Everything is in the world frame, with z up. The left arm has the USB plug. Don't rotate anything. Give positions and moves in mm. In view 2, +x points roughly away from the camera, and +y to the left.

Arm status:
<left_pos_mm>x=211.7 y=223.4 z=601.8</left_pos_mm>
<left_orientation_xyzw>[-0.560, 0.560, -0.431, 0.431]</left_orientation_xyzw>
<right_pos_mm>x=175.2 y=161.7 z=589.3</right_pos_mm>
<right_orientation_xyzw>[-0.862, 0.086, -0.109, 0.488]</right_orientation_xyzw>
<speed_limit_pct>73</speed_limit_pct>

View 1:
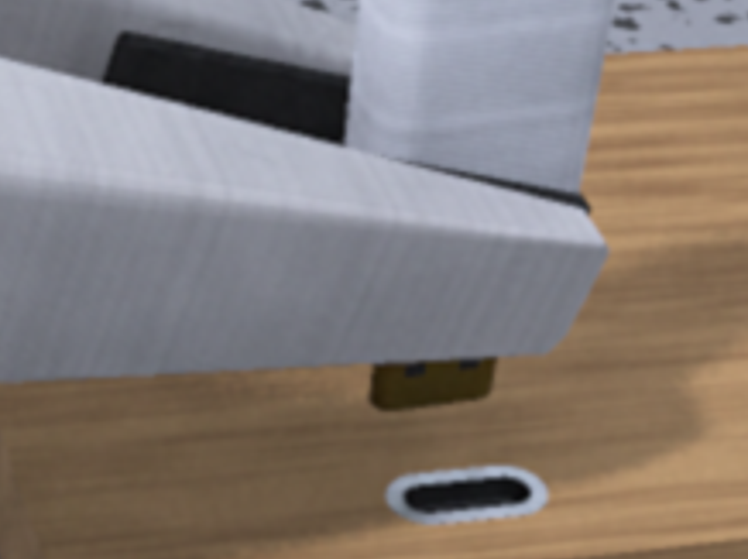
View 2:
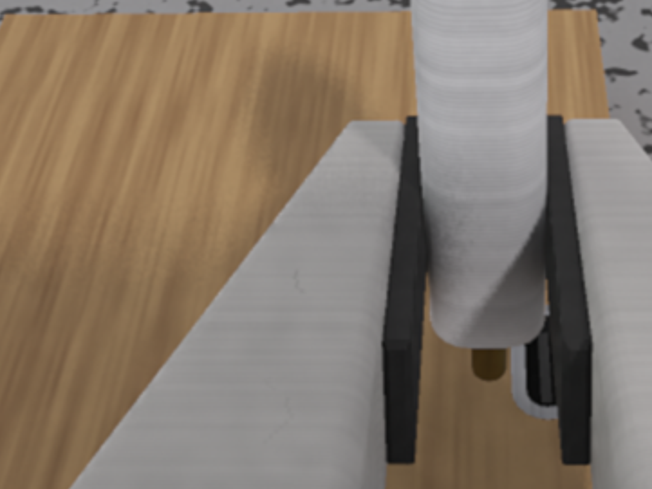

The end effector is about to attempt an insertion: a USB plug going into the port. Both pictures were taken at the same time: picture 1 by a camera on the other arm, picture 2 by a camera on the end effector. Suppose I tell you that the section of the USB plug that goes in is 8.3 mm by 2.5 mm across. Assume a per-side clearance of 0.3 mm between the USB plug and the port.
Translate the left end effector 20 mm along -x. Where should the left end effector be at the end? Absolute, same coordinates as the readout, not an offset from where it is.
x=191.7 y=223.4 z=601.8
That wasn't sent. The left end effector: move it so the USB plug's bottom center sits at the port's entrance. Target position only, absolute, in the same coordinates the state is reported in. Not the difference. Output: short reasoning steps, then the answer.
Now at x=211.7 y=223.4 z=601.8
Move by x=2.0 y=-4.3 z=-4.9
x: 211.7 + 2.0 = 213.7
y: 223.4 - 4.3 = 219.1
z: 601.8 - 4.9 = 596.9
So: x=213.7 y=219.1 z=596.9
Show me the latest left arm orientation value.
[-0.560, 0.560, -0.431, 0.431]
